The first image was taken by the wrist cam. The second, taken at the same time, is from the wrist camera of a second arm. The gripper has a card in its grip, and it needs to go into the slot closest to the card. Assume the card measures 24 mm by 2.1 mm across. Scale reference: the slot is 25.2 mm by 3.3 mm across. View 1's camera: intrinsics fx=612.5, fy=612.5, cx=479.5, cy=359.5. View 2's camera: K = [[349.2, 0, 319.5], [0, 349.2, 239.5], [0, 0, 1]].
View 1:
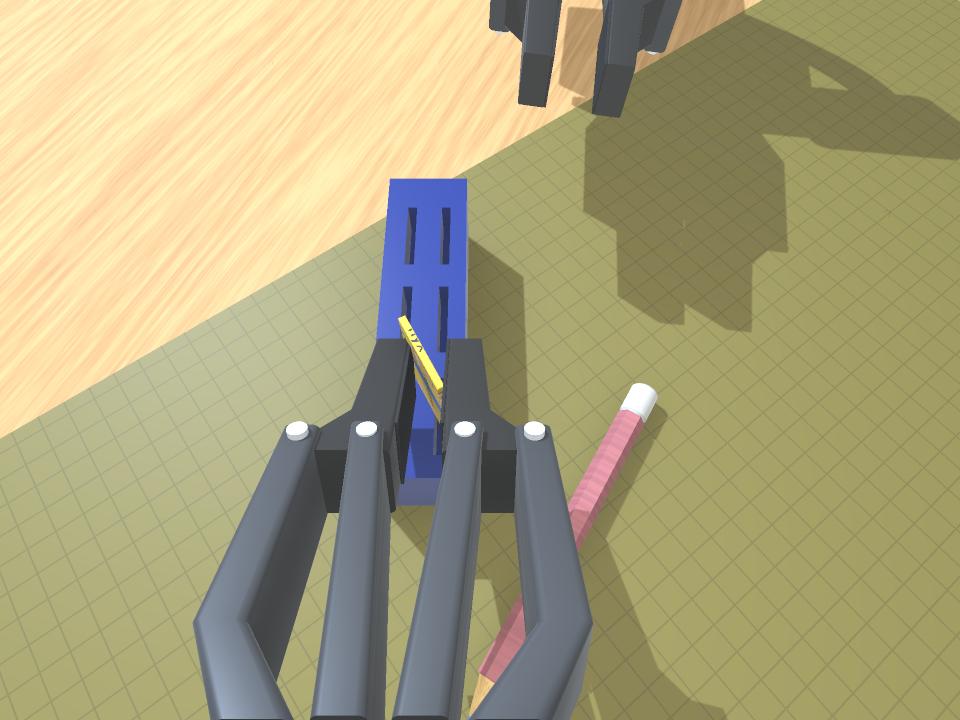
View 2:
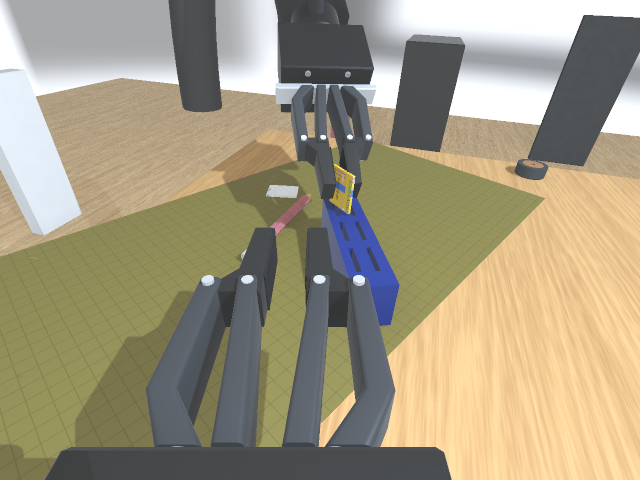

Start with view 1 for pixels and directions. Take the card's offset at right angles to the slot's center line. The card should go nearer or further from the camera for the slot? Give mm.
Nearer, 3.7 mm.
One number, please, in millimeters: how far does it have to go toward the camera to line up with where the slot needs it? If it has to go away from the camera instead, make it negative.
+3.7 mm
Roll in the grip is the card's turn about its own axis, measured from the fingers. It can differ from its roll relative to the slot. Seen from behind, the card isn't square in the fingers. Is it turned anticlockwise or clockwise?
anticlockwise
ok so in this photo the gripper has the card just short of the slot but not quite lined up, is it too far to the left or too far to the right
too far to the left
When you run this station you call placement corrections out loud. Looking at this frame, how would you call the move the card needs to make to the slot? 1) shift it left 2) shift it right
2
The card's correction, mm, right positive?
1.6 mm
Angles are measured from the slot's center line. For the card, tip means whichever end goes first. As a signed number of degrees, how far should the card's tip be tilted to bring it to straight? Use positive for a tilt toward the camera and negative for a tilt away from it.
-2°
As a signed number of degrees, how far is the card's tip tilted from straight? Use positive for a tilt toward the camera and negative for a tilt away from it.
+2°
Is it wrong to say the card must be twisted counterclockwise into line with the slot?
Yes
